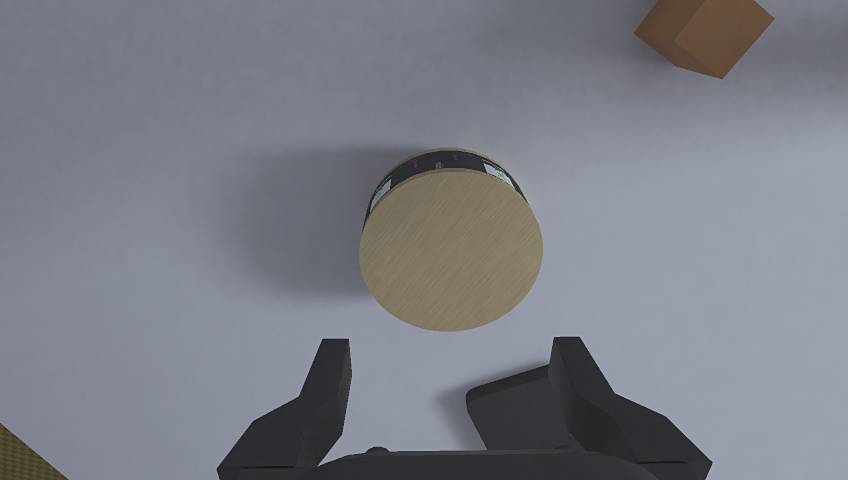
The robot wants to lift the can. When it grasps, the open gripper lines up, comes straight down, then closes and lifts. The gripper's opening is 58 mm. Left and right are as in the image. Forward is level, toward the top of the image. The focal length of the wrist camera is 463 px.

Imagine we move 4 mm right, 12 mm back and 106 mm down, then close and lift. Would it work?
No
